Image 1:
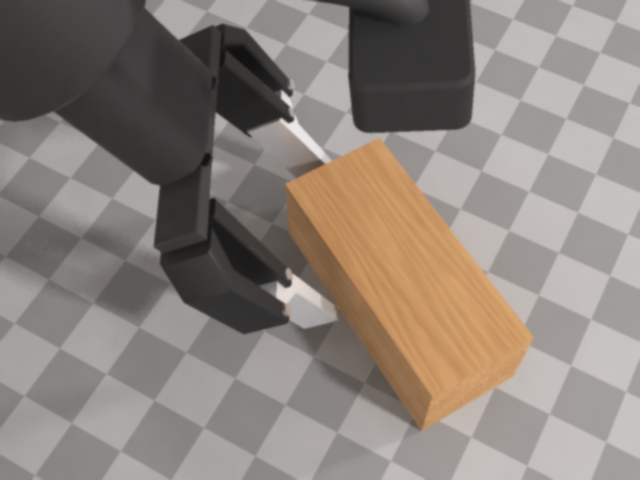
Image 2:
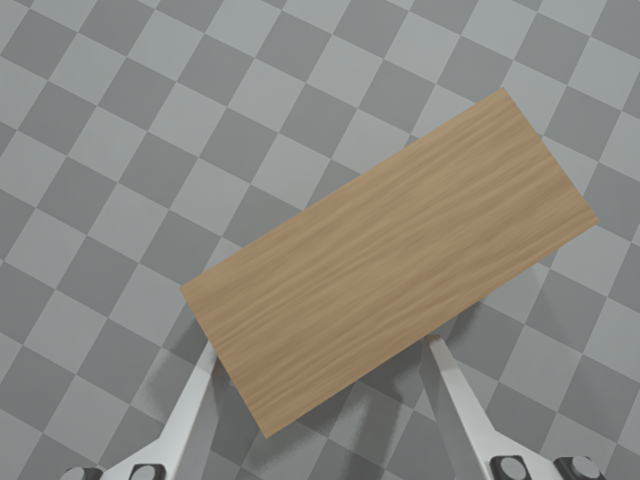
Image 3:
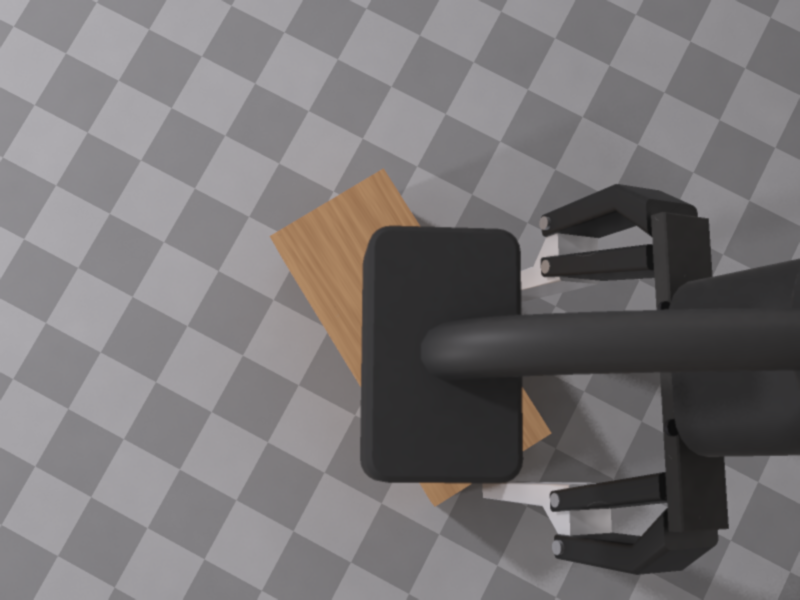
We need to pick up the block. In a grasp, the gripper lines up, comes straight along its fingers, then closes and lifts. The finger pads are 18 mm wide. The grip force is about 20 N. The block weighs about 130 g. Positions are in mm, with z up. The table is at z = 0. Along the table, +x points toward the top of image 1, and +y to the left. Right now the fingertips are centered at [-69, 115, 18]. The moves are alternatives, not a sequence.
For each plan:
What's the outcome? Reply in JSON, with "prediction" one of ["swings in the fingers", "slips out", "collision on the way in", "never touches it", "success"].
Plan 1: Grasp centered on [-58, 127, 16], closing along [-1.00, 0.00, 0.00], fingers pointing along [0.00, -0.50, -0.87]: {"prediction": "slips out"}
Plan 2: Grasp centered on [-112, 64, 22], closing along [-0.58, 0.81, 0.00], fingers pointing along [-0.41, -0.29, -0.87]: {"prediction": "success"}
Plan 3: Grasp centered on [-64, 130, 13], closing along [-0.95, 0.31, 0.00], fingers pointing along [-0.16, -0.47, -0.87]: {"prediction": "slips out"}
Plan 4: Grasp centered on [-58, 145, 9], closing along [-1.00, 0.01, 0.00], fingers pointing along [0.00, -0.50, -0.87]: {"prediction": "never touches it"}
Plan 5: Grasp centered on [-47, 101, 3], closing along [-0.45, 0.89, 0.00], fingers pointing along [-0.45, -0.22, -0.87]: {"prediction": "collision on the way in"}
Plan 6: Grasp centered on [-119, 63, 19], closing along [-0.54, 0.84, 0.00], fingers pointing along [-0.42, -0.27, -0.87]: {"prediction": "success"}
